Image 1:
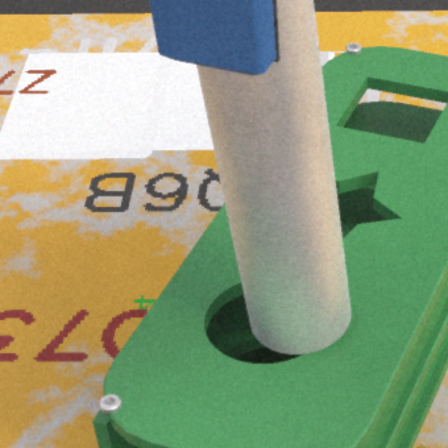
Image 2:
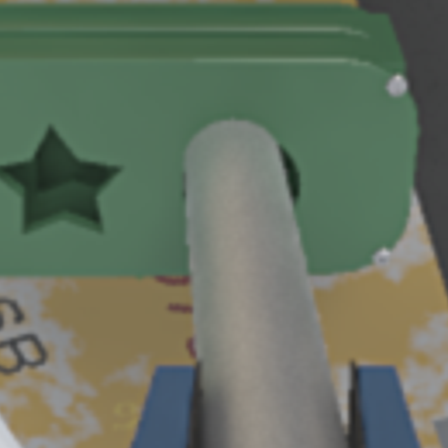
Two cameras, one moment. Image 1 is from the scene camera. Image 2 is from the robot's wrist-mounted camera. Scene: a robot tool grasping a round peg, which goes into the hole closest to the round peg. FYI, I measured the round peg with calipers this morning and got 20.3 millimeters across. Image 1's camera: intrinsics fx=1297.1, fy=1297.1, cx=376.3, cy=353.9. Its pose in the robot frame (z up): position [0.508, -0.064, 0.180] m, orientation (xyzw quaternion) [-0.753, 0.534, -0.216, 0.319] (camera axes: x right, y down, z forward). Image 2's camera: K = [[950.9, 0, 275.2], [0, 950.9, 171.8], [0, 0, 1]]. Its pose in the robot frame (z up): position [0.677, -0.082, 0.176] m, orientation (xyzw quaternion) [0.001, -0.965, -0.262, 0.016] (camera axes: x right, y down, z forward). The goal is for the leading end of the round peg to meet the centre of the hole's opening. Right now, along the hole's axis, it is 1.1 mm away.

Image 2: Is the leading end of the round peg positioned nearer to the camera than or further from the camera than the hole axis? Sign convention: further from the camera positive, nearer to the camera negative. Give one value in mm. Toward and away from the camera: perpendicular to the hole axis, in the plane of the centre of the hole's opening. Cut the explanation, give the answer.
-6.4
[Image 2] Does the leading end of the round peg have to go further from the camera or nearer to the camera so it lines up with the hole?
Further
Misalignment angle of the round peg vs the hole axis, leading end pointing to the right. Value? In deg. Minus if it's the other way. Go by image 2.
-4.9
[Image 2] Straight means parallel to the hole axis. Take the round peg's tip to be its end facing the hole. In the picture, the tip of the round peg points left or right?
left
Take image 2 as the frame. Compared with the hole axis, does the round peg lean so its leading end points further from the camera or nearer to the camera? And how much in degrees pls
1.4 degrees nearer
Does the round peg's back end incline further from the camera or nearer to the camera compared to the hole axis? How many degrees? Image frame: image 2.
1.4 degrees further
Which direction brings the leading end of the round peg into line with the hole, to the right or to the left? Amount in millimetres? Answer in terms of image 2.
2.0 mm right
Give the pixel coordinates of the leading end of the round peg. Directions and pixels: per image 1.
(300, 316)
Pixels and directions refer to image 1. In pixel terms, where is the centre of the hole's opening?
(267, 319)
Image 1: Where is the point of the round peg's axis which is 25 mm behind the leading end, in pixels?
(285, 224)
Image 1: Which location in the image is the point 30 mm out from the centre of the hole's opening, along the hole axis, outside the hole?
(255, 200)
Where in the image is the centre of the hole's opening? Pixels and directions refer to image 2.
(241, 185)
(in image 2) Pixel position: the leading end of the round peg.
(232, 162)
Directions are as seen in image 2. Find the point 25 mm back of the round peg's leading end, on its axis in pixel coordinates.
(242, 231)
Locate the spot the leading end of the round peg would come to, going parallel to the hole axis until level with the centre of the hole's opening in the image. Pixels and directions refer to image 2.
(232, 159)
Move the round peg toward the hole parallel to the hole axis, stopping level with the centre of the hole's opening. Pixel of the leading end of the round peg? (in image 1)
(301, 320)
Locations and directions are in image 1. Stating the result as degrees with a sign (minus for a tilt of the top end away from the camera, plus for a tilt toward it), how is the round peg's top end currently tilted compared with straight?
+3.8°
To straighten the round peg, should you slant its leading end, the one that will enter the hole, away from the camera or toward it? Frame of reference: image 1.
toward
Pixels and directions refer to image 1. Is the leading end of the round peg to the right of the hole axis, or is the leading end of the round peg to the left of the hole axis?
Right
